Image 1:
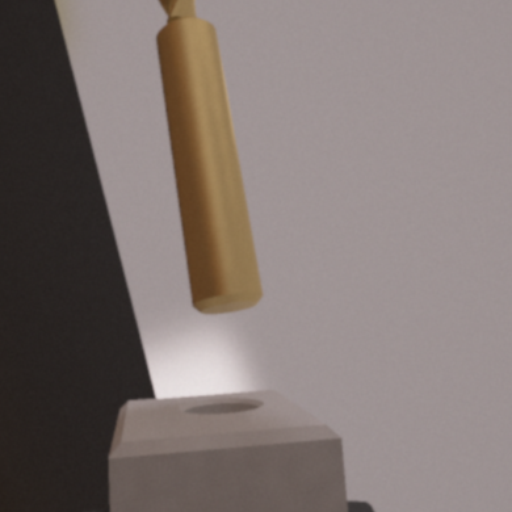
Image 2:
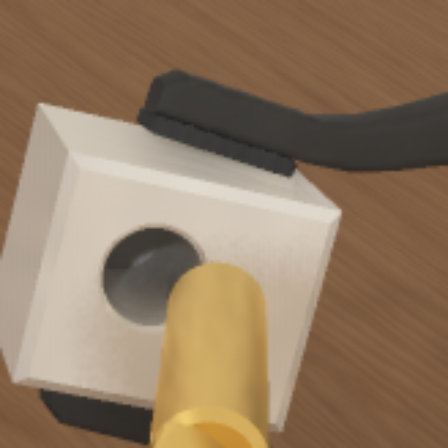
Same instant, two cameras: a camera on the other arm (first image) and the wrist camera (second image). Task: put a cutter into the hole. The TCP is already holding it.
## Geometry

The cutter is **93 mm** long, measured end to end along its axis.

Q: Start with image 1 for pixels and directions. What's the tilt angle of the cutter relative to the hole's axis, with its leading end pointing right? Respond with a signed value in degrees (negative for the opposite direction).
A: 5
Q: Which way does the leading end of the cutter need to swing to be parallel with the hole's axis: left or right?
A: left
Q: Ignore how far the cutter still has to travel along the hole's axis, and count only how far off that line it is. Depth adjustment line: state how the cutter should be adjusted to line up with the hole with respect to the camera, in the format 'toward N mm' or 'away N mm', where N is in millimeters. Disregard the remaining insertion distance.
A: away 4 mm
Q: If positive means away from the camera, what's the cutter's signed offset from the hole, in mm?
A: -4 mm
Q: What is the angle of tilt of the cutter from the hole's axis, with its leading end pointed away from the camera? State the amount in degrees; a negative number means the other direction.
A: -10
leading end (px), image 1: (229, 308)
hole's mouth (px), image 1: (221, 405)
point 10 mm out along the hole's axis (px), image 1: (216, 326)
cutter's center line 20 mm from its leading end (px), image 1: (206, 164)
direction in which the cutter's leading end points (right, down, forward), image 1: [0.15, 0.93, -0.33]
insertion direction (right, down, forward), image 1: [0.06, 0.99, -0.15]
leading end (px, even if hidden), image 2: (217, 307)
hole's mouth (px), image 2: (153, 278)
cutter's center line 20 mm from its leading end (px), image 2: (213, 375)
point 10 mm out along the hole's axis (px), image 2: (170, 305)
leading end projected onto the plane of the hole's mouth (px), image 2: (193, 274)
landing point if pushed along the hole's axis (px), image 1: (235, 409)
